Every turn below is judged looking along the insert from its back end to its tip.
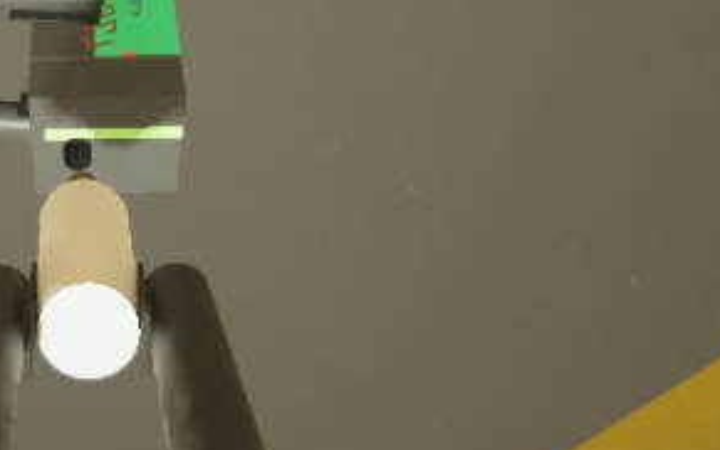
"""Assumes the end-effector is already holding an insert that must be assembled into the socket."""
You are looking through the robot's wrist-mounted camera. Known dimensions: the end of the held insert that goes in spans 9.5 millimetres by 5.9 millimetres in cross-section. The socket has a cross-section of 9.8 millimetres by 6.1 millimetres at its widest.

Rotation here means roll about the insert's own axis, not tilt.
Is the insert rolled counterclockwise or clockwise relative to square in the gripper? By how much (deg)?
Counterclockwise, 6.0°
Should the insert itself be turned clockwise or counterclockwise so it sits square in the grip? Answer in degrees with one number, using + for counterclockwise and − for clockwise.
-6.0
